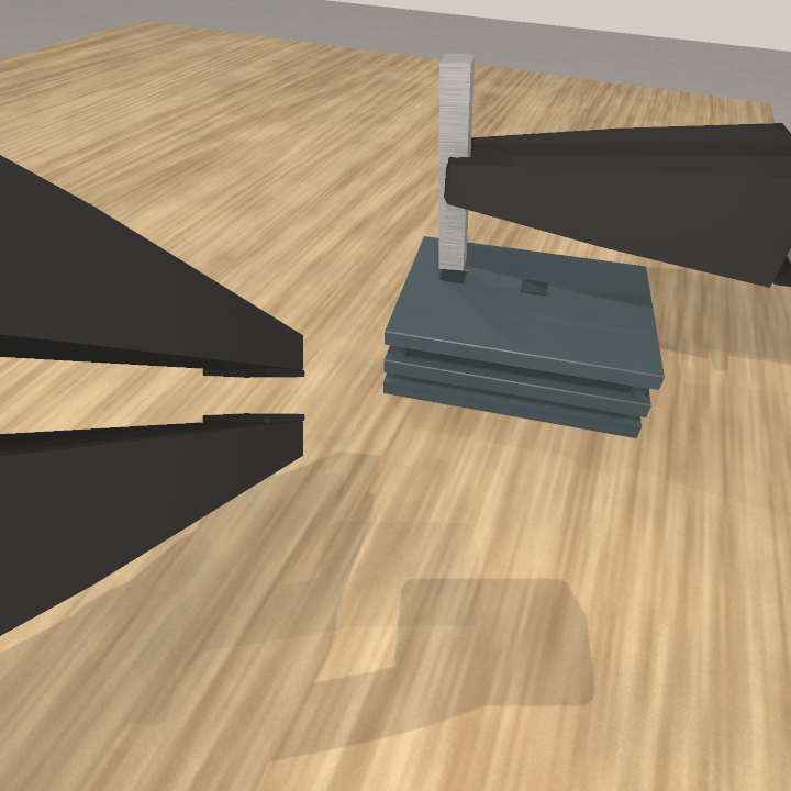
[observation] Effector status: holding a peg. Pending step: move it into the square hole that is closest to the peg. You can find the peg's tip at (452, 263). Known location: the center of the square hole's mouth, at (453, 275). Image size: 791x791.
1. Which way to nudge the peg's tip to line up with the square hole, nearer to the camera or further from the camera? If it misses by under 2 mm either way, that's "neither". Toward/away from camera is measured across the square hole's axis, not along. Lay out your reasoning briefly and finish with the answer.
Leading end at (452, 263), square hole at (453, 275)
Gap along the axis ≈ 6.1 mm
Pushed straight in, it lands at (451, 274)
Its miss has a component of 0.1 px further from the camera
Scale that way ≈ 1.12 px/mm
Offset = 0.1 / 1.12 = 0.1 mm
Answer: neither
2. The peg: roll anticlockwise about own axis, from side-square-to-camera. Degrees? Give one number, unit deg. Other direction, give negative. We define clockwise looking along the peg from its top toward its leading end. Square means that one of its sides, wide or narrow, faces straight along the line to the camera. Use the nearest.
-8
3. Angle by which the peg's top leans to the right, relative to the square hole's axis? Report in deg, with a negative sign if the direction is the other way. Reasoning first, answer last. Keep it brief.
Leading end at (452, 263)
50 mm back along its center line: (455, 153)
If it were straight, that would be at (464, 153)
The difference has a component of 9.2 px to the left
At about 2.5 px/mm, that's 9.2 / 2.5 = 3.7 mm
Its top leans asin(3.7 / 50) = 4° that way, so its leading end points to the right
Answer: -4
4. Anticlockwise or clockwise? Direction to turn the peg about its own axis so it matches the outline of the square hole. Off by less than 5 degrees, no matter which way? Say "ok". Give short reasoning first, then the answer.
Across its leading end, its midline runs from (440, 262) to (464, 264)
Matched to the square hole, that would run from (440, 262) to (464, 264)
So it's rolled about 0°
Answer: ok
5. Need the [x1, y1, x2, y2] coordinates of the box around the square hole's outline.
[438, 266, 467, 283]
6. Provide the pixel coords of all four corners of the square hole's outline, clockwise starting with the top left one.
(442, 266), (467, 270), (463, 283), (438, 279)
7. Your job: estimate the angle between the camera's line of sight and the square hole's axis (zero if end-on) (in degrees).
59
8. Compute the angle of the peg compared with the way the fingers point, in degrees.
93
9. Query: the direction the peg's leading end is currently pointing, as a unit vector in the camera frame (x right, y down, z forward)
[0.05, 0.72, 0.69]
